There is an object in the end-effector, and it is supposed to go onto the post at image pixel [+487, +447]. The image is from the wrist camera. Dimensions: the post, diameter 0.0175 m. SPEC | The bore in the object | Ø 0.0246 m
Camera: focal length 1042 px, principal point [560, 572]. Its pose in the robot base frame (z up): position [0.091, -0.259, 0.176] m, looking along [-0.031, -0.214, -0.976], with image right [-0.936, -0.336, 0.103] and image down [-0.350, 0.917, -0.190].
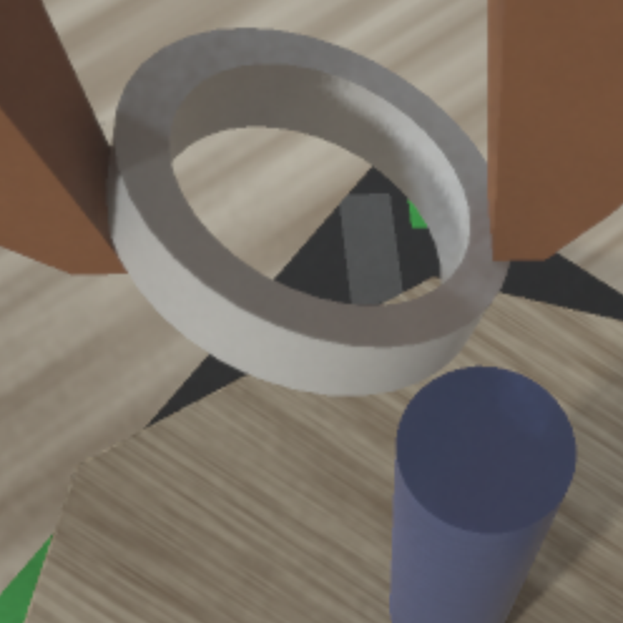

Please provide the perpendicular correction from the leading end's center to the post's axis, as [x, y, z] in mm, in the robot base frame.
[-20.5, 7.0, 0.3]

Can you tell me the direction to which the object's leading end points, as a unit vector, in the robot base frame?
[0.25, 0.35, -0.90]

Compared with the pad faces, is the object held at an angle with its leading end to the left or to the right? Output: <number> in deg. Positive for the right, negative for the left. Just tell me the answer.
-23

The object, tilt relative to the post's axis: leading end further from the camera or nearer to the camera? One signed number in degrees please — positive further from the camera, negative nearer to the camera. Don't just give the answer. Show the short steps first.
If it were straight, the object would be seen about 34° from end-on
It's seen about 44° from end-on
Its tail end leans 44 - 34 = 10° further from the camera, so its leading end points nearer to the camera
Final answer: -10

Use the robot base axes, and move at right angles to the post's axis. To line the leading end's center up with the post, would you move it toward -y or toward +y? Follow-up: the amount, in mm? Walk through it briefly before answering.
Move to the right ≈ 17.0 mm, along [-0.94, -0.33, -0.06]
Move further from the camera ≈ -13.4 mm, along [0.33, -0.94, -0.10]
y: 17.0 × -0.33 + -13.4 × -0.94 = 7.0 mm
Final answer: +y, 7.0 mm

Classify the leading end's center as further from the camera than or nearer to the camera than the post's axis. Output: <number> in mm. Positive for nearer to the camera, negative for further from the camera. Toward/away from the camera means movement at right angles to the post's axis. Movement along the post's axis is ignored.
-13.4

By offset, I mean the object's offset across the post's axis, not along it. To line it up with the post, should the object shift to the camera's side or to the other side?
the camera's side

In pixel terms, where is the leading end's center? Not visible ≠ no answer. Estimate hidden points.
[307, 238]

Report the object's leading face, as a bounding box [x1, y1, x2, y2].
[105, 93, 479, 396]

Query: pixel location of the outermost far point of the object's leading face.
[312, 105]

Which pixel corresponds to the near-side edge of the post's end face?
[486, 533]

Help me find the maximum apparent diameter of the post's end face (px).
182 px

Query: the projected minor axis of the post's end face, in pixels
165 px

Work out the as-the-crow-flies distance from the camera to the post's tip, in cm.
10.1 cm

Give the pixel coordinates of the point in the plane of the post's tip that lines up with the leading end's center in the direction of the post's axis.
[315, 310]
